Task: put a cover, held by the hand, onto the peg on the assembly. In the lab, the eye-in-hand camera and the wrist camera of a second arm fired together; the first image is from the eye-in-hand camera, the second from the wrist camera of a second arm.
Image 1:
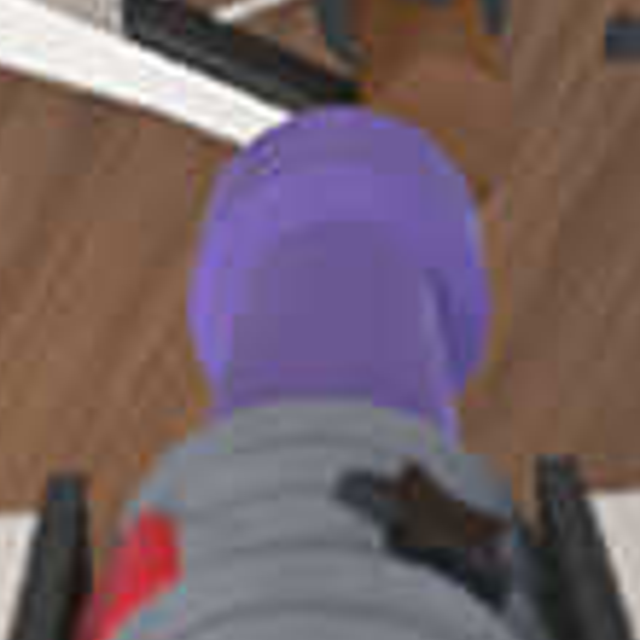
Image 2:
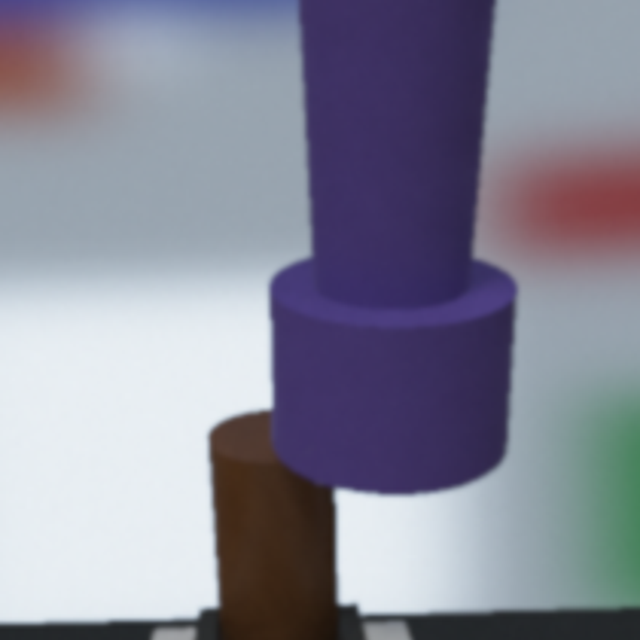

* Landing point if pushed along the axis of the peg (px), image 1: (341, 235)
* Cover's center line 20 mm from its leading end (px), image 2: (391, 234)
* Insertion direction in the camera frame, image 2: [0.06, 0.94, 0.33]
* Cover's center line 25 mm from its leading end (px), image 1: (335, 359)
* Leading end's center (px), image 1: (341, 238)
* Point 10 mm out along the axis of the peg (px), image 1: (453, 176)
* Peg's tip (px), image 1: (444, 138)
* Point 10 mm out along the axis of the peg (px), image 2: (266, 337)
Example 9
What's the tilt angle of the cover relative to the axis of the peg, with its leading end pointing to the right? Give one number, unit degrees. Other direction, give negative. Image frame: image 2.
-1
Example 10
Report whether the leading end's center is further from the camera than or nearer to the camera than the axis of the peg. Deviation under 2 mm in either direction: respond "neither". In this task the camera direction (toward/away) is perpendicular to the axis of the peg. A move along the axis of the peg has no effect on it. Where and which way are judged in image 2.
Nearer
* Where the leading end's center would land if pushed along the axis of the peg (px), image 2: (388, 445)
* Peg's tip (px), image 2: (270, 434)
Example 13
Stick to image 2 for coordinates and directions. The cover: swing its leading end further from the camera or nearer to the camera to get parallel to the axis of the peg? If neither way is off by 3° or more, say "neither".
neither
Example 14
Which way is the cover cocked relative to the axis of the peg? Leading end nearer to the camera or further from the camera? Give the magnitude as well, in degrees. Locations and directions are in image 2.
2° further
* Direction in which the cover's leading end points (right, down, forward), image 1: [0.06, -0.19, 0.98]
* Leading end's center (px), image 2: (388, 440)
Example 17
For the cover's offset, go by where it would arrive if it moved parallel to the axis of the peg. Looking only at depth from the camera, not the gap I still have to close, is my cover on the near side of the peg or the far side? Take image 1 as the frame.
It's on the far side.
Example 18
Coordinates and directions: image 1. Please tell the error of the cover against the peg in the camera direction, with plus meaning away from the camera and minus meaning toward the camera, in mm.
+6.8 mm
